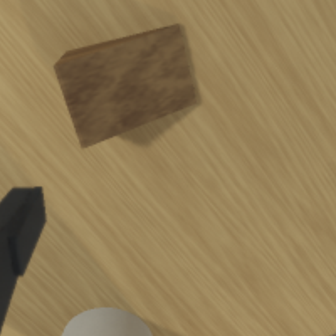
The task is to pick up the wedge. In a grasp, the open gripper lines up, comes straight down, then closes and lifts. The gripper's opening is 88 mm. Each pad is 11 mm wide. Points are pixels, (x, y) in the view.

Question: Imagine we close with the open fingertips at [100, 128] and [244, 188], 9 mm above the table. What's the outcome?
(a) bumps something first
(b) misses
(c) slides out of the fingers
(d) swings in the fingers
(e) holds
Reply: a
